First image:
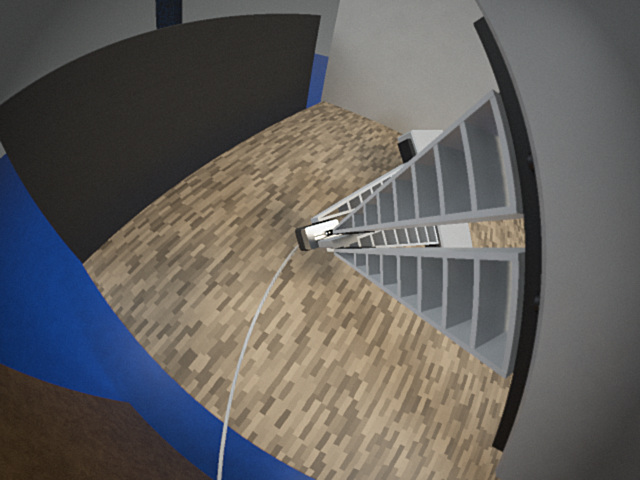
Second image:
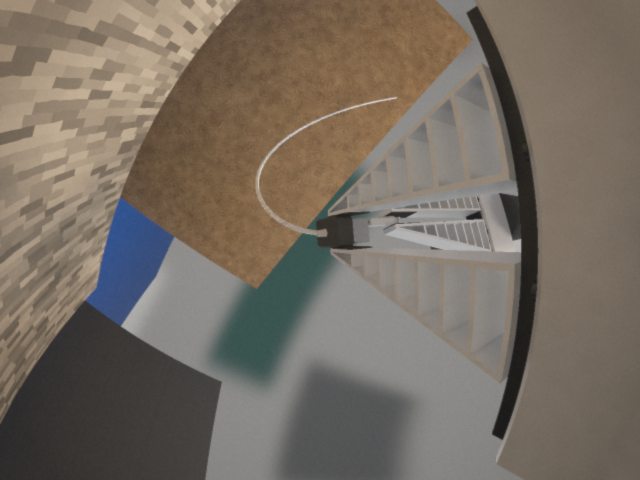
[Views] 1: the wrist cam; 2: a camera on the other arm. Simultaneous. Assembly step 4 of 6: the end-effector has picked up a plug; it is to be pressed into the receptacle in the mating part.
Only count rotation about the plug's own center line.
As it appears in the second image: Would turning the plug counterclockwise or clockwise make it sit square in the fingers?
Counterclockwise
